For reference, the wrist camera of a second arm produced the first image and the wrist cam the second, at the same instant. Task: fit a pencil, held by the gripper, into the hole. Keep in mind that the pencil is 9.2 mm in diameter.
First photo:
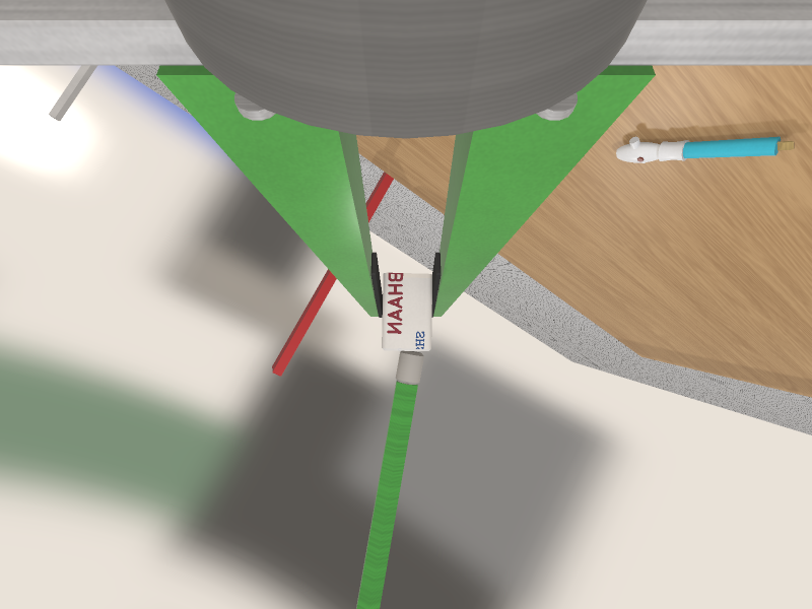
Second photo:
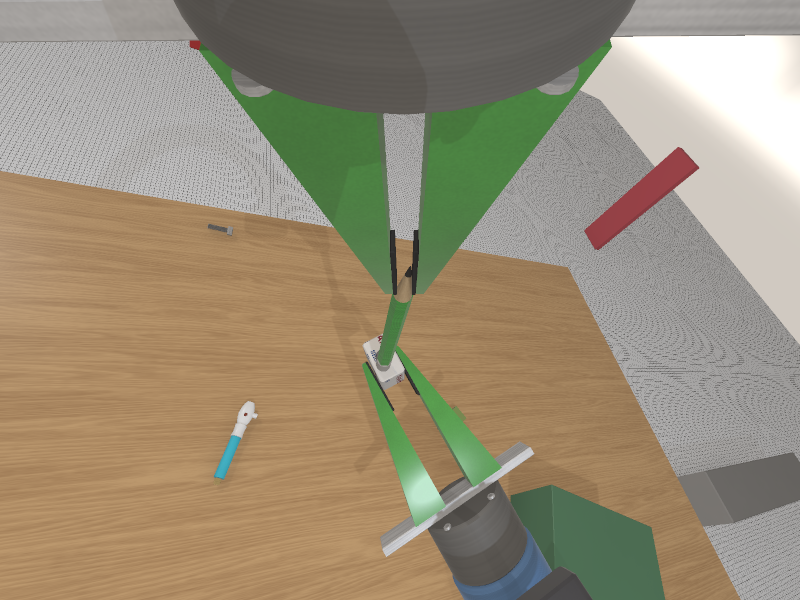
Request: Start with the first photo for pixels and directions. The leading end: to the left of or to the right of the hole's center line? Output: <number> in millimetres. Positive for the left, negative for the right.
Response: -3.1
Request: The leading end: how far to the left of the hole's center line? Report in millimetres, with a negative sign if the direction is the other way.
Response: -3.1
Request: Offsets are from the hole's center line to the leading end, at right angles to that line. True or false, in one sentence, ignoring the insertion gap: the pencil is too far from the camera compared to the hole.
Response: False, it is not too far from the camera.
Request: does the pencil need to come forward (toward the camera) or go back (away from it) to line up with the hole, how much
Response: back, 5.2 mm
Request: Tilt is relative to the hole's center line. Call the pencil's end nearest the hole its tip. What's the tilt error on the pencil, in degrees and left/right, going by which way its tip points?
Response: 9° right
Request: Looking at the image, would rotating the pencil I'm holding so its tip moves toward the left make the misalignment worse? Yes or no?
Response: No
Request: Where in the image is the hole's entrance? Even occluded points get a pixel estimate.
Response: (404, 348)
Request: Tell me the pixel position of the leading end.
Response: (412, 351)
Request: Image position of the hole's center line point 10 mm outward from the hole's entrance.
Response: (403, 374)
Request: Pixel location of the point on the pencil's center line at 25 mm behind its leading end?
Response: (400, 417)
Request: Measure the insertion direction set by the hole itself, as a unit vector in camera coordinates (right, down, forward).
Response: [0.02, -1.00, 0.06]
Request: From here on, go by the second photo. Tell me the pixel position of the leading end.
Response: (383, 365)
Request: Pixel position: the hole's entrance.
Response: (383, 356)
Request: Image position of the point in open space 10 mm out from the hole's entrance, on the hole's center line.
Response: (382, 352)
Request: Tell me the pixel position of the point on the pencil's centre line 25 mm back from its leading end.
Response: (386, 352)
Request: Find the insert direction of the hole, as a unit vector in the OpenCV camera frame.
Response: [0.01, 0.40, 0.91]
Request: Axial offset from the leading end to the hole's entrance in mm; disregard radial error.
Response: 0.7 mm
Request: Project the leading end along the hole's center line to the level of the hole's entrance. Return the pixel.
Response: (383, 365)
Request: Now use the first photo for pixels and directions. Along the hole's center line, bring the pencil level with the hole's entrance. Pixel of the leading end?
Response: (412, 349)
